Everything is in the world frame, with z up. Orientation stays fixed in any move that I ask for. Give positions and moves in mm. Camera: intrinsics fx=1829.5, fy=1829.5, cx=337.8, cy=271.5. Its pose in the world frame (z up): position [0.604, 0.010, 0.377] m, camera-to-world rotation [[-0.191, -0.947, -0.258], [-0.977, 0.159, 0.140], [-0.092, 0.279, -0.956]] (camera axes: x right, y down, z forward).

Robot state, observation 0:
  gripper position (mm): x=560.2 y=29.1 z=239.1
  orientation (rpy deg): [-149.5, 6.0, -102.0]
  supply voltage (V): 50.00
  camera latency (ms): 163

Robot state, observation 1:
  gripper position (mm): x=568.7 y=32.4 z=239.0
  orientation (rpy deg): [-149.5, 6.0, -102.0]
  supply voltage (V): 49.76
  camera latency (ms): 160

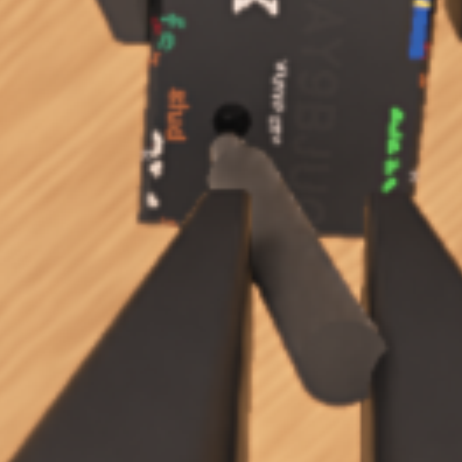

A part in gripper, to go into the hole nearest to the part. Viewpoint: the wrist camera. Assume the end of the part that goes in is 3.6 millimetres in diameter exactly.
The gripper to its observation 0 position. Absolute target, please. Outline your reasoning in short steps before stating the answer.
Now at x=568.7 y=32.4 z=239.0
Move by x=-8.5 y=-3.3 z=0.1
x: 568.7 - 8.5 = 560.2
y: 32.4 - 3.3 = 29.1
z: 239.0 + 0.1 = 239.1
Final answer: x=560.2 y=29.1 z=239.1
